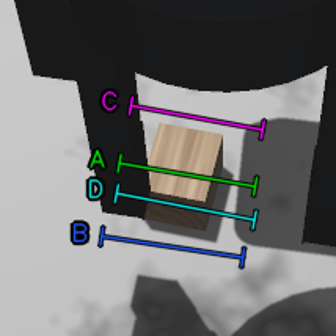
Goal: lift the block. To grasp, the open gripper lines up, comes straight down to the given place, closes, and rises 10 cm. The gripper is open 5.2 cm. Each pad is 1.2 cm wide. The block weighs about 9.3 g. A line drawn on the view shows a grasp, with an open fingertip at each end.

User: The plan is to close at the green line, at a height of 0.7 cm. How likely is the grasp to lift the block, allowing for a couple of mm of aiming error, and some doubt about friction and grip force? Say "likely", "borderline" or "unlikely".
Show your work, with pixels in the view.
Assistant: Open fingertips: (119, 163) and (255, 186)
Way in: clear.
The fingers overlap it by 1.5 cm from their tips.
Width at the pads: 2.3 cm
Once gripped, the pads press on it head-on.
Weight: about 9.3 g
Center of mass: (182, 177), 0.3 cm horizontally from the middle of where it's gripped
The pads can hold that.
Answer: likely
